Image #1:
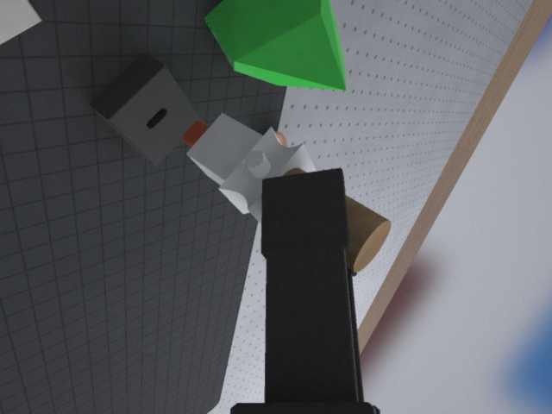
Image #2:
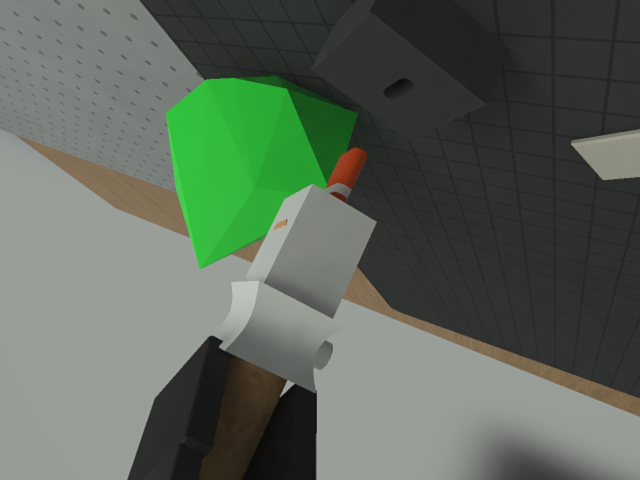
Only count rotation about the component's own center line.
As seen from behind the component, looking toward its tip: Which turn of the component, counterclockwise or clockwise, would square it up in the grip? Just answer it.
Clockwise
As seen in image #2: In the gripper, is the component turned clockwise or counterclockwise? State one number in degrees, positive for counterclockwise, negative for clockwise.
3.9
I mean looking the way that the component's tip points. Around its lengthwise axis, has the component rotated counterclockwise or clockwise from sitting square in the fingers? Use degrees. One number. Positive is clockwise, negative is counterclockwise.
-3.9
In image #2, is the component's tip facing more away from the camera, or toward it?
Away
